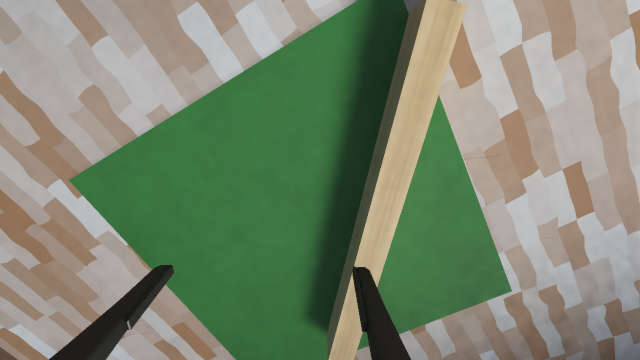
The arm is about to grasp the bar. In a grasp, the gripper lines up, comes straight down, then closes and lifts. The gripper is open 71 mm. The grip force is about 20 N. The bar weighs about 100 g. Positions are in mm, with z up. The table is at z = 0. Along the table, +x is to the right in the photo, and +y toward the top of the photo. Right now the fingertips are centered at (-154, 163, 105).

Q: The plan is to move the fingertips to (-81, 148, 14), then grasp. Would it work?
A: Yes.

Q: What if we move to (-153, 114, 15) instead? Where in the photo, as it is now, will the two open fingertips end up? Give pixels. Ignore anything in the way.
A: (245, 244) and (337, 245)

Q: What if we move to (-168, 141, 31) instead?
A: (214, 223) and (318, 224)
